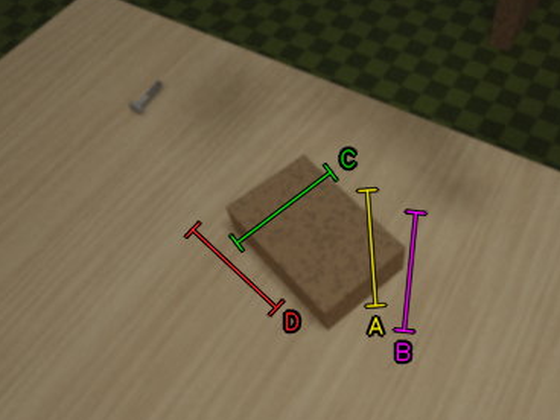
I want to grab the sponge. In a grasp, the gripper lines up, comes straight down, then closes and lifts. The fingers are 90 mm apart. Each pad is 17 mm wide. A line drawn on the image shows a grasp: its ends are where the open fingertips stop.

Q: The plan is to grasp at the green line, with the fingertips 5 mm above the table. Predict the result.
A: It's held firmly, and lifts cleanly.
